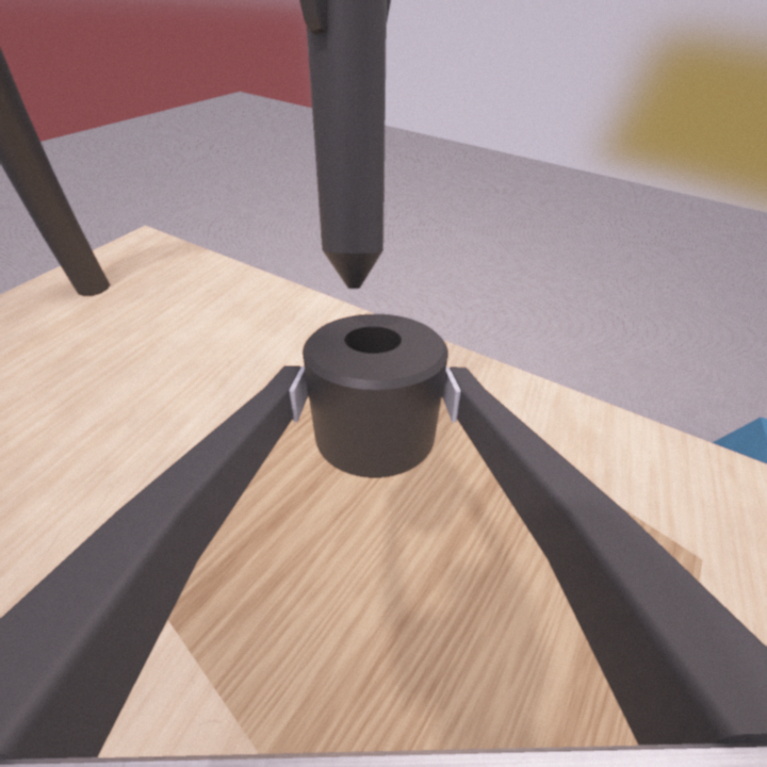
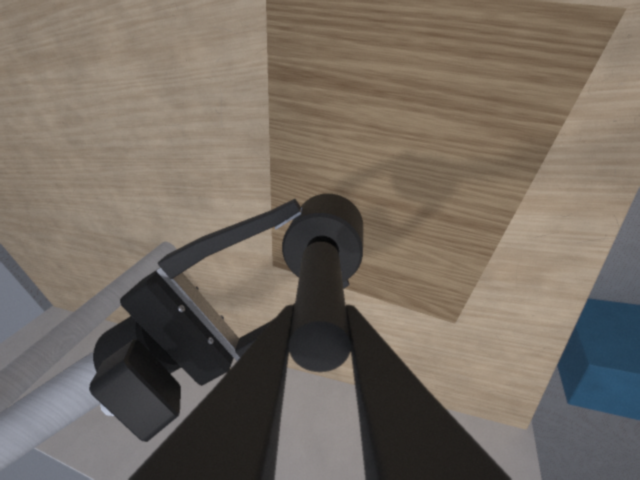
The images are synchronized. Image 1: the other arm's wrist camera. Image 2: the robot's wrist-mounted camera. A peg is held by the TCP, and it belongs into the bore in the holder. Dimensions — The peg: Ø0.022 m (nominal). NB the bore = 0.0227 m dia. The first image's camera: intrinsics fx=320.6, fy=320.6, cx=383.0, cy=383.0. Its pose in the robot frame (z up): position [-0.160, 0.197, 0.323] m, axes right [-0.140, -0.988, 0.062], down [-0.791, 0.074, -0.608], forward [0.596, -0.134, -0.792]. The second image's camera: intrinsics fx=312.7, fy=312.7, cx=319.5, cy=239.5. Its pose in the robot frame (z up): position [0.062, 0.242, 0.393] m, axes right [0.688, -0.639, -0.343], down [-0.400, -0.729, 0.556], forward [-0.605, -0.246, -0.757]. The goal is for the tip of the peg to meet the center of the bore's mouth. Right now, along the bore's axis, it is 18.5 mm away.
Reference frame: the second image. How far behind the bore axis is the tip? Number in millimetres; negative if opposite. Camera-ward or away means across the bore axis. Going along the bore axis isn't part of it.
-9.1
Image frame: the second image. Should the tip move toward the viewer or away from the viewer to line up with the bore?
away
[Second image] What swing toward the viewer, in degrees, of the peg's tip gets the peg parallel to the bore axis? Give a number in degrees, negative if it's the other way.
+6
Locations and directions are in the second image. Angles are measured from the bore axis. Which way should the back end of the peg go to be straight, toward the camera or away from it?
Away from the camera, by 6°.
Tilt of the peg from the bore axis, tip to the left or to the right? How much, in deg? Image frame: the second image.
left, 6°
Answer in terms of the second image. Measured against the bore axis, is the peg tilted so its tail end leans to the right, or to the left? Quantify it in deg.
right, 6°
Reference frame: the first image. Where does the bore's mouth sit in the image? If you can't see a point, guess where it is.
(373, 339)
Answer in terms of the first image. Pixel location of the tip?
(354, 287)
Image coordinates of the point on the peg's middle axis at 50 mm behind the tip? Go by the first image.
(349, 119)
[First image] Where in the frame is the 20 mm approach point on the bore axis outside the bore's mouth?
(373, 289)
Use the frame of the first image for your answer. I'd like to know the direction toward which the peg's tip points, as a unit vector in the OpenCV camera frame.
[-0.01, 0.89, 0.46]
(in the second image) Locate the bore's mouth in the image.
(322, 250)
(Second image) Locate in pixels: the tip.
(320, 250)
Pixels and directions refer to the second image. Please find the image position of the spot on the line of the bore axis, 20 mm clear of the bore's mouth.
(318, 264)
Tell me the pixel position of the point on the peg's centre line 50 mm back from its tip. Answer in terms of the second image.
(320, 290)
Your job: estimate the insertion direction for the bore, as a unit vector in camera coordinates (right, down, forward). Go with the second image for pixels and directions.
[0.13, -0.42, 0.90]
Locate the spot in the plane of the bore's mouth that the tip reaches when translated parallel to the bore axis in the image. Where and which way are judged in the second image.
(324, 238)
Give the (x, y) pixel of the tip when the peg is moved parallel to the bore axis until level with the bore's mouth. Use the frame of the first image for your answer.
(355, 332)
